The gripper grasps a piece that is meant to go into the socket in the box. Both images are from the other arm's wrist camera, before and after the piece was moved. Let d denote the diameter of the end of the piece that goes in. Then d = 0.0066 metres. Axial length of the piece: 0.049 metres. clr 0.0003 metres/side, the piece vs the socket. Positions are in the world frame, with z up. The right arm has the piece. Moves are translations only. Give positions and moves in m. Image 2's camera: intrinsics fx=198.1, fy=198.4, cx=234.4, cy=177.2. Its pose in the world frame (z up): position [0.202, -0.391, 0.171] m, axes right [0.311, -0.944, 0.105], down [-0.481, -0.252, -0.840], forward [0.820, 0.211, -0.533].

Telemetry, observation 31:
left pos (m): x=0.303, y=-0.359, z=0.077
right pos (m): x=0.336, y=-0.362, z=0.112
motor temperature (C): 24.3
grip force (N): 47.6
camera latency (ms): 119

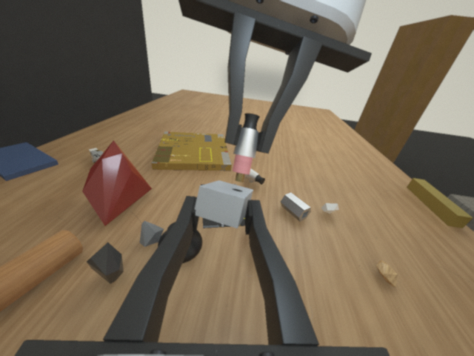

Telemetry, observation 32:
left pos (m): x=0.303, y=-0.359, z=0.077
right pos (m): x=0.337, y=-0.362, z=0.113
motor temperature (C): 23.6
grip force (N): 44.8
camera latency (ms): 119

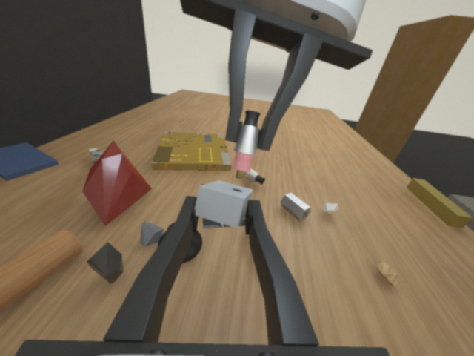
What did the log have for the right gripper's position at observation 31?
x=0.336, y=-0.362, z=0.112
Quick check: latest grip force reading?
44.8 N
